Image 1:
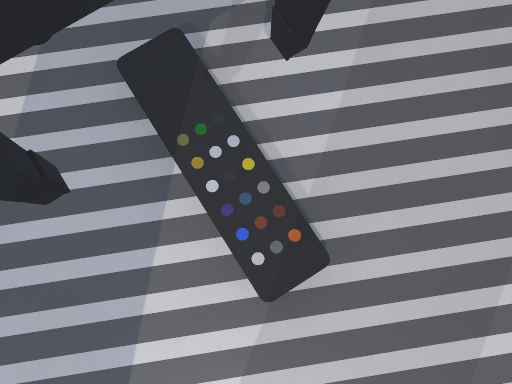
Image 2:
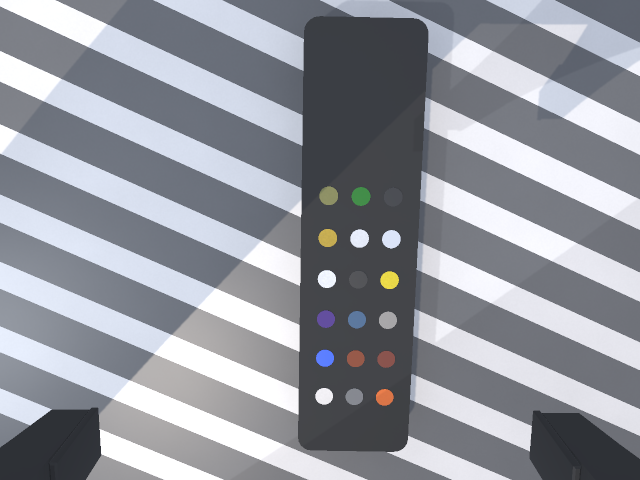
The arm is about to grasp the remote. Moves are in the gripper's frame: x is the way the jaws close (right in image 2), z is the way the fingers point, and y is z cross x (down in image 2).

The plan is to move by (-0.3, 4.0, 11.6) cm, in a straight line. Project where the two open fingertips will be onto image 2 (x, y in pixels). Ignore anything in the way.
(199, 379) and (416, 380)

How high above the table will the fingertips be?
2.3 cm

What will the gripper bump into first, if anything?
Nothing

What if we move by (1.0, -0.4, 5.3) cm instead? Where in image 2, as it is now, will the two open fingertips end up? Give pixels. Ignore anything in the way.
(201, 322) and (506, 324)

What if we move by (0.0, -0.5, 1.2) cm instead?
(117, 382) and (514, 385)
